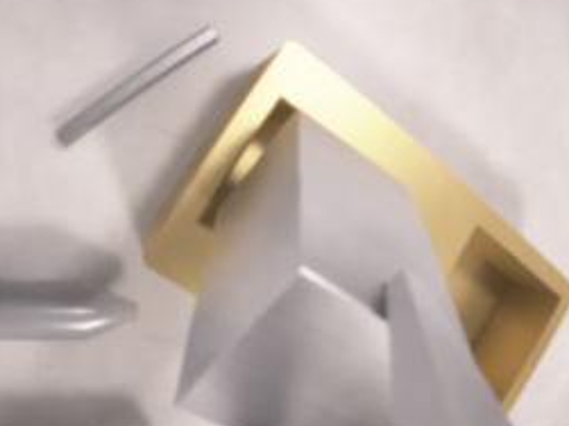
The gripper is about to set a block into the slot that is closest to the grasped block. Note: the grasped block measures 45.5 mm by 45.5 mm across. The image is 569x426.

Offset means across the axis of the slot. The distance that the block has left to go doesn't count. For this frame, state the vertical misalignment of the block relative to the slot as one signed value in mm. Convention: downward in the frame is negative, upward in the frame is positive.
+1.5 mm
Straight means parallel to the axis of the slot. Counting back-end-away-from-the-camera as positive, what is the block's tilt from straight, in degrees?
-12 degrees
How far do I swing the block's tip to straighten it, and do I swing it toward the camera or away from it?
12°, toward the camera
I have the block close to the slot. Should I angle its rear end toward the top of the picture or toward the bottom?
Top
